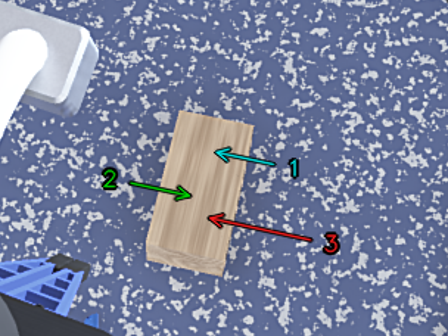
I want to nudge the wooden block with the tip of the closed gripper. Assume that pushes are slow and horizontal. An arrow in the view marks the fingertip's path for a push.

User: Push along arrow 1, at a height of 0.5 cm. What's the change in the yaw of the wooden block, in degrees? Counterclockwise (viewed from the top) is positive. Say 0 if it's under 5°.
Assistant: 33
